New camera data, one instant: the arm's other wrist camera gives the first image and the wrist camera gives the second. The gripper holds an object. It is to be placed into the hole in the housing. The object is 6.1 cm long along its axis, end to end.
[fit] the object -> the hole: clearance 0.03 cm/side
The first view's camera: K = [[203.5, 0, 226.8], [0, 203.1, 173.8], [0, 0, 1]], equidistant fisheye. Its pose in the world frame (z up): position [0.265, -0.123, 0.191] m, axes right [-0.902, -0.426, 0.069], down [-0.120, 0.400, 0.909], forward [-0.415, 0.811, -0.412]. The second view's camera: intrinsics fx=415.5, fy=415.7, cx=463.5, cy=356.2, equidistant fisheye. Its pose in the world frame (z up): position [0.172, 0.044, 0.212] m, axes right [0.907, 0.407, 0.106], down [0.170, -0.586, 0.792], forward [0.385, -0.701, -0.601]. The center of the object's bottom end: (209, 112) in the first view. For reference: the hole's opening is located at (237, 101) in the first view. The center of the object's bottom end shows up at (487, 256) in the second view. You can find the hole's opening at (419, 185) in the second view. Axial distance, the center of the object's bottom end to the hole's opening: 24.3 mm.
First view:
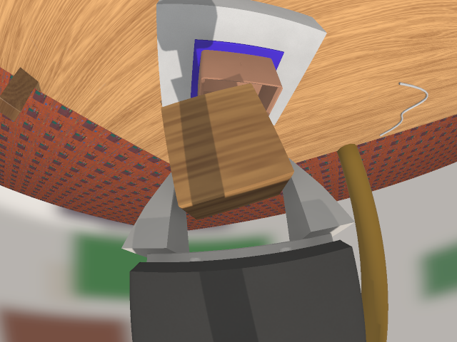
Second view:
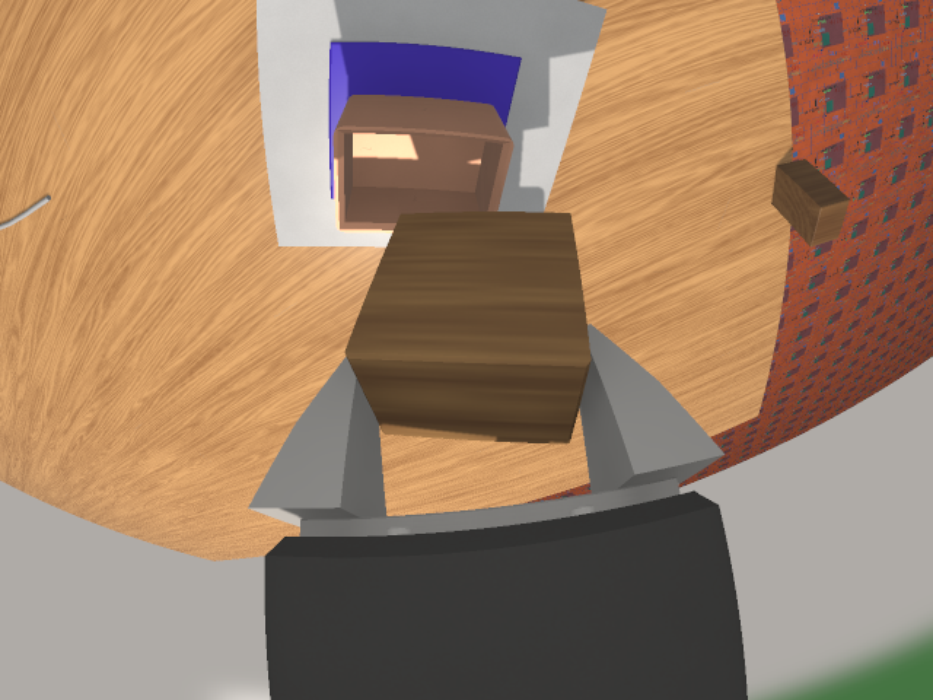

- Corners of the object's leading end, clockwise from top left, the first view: (162, 106), (248, 83), (247, 117), (178, 137)
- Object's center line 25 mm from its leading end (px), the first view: (220, 143)
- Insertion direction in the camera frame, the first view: [-0.07, -0.91, 0.41]
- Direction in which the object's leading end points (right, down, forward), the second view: [0.11, -0.77, 0.63]
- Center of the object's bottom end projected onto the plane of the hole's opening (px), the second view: (478, 217)
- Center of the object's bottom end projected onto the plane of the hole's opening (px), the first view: (209, 87)
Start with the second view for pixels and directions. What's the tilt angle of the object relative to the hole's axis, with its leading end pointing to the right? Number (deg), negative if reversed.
+12
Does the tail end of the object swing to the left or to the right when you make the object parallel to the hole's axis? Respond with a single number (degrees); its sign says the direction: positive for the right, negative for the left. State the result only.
+12
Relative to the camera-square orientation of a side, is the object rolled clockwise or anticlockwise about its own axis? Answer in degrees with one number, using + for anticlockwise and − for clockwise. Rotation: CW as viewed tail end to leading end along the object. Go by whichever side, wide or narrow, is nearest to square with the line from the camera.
+8
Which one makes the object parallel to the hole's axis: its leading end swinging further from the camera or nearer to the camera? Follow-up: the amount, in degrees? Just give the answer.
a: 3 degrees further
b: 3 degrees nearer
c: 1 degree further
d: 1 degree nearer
b
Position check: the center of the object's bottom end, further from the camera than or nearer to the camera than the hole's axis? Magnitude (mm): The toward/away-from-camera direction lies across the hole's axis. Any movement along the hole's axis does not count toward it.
Further, 18.3 mm
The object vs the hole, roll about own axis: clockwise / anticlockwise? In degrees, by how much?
Anticlockwise, 14 degrees
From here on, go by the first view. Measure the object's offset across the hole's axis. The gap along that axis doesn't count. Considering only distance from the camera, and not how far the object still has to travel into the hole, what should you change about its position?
Move it farther from the camera
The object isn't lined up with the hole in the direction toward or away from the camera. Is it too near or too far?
Too near
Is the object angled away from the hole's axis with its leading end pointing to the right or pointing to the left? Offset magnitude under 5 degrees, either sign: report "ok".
Left
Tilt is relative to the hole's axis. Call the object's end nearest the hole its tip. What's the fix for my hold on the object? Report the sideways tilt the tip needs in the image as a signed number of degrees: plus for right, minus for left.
12°
